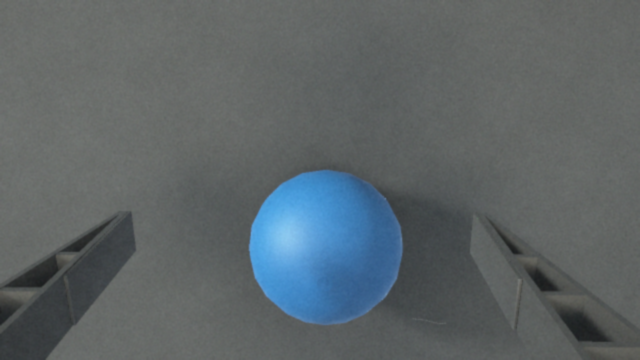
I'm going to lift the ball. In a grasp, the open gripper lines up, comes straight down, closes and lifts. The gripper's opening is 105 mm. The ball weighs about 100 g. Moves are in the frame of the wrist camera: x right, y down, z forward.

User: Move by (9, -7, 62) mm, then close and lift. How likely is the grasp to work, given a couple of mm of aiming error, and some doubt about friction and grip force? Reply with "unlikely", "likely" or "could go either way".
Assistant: could go either way

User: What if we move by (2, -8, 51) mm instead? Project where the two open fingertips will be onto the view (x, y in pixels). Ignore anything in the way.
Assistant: (183, 199) and (440, 200)

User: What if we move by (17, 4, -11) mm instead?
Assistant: (180, 247) and (543, 249)
